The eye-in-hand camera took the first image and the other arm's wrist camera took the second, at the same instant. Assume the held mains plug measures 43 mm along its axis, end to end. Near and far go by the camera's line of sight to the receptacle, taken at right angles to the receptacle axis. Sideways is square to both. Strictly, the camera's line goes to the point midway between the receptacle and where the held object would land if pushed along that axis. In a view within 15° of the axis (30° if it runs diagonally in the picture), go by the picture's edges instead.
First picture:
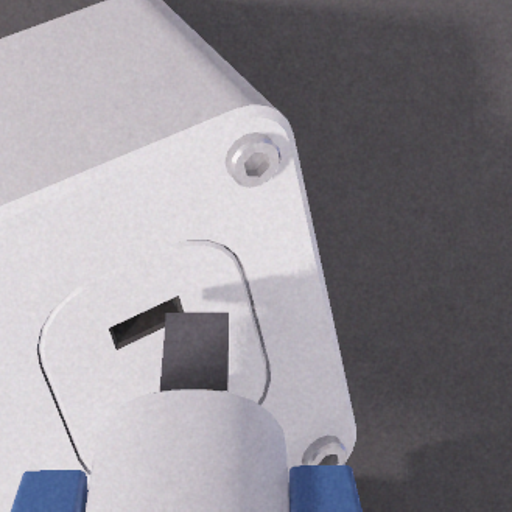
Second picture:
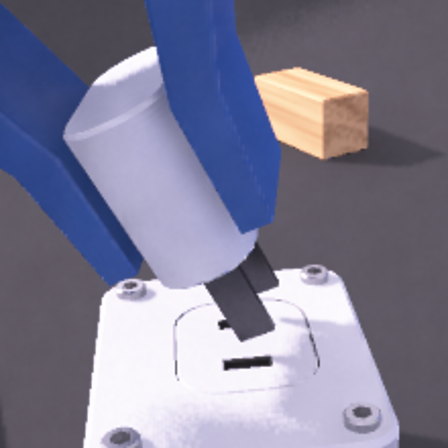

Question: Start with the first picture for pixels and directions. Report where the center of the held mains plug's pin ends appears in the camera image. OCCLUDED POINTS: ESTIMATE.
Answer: (199, 360)
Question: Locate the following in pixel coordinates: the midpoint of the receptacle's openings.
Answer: (162, 366)
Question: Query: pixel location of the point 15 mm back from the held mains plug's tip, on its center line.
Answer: (194, 483)
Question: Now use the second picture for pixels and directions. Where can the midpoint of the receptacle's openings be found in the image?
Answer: (244, 342)
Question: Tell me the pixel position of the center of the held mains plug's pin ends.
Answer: (261, 312)
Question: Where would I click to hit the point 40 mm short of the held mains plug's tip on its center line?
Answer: (134, 100)
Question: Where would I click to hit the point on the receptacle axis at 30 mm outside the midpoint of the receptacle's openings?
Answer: (232, 172)
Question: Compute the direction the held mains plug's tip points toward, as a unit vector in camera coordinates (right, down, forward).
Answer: [0.40, 0.72, 0.57]
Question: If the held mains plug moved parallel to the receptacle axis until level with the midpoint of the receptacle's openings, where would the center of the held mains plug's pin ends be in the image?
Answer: (262, 333)
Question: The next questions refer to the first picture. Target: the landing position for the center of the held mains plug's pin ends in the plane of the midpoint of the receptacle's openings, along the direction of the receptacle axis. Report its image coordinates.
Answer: (185, 336)
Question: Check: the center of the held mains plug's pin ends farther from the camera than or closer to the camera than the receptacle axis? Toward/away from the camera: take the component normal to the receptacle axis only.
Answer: closer
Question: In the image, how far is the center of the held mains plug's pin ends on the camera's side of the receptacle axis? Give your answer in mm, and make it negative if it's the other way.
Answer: 1.8
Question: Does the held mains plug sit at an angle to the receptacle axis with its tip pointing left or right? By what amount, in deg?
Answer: right, 24 deg
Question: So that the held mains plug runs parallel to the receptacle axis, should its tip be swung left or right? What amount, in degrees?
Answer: left, 24 deg
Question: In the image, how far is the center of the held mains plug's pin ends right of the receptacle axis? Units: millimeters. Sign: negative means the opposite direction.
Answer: 3.7
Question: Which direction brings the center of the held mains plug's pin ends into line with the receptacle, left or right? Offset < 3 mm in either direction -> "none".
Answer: left
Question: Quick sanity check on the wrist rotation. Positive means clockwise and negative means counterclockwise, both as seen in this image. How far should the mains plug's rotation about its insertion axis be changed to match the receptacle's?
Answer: -11°
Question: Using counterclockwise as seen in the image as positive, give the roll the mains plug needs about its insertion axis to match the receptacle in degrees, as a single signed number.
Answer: 11
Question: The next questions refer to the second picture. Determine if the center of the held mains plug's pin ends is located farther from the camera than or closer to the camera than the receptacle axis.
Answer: farther
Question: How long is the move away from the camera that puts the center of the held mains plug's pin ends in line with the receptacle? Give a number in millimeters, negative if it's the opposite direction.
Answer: -2.5
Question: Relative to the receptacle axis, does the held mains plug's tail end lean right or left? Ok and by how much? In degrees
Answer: left, 24 deg
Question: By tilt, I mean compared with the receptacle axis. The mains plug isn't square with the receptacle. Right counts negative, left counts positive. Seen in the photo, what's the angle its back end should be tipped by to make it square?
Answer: -24°
